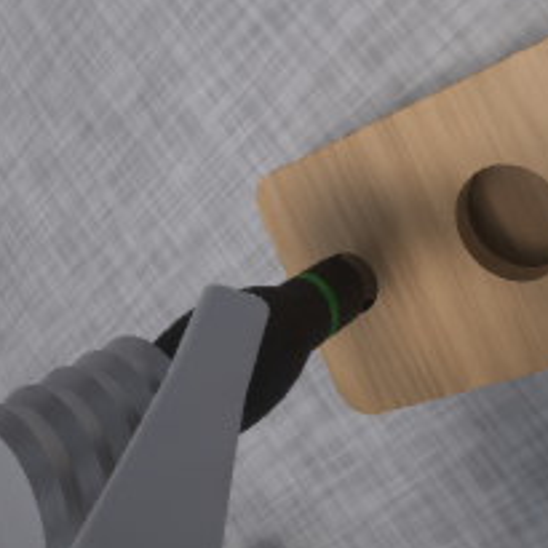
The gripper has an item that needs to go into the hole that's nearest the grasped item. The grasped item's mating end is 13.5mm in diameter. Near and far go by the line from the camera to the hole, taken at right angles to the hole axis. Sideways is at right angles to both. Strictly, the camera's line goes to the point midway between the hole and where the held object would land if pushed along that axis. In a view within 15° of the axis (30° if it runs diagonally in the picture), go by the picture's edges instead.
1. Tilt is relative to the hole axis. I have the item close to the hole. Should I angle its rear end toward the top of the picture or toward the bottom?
Bottom

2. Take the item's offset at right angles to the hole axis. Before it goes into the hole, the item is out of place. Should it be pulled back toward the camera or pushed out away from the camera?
Pushed out

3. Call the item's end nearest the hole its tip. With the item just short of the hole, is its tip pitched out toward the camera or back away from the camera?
Out toward the camera

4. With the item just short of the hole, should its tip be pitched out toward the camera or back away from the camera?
Back away from the camera

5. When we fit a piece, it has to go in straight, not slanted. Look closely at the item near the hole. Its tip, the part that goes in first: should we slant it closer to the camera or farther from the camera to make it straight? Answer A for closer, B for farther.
B
